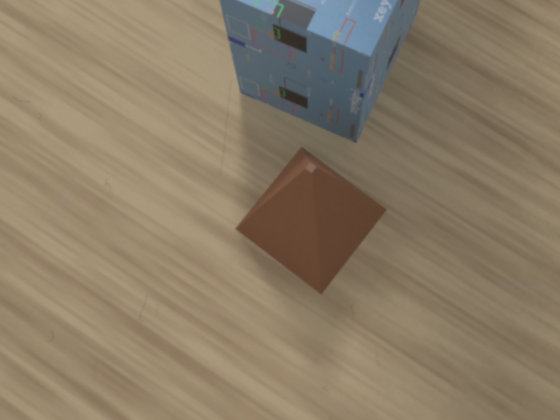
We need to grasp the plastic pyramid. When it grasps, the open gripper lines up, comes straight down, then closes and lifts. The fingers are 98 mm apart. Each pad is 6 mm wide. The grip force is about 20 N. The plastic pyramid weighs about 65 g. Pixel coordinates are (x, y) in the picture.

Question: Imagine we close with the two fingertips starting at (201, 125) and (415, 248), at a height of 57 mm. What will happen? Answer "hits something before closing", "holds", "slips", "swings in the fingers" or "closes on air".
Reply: holds
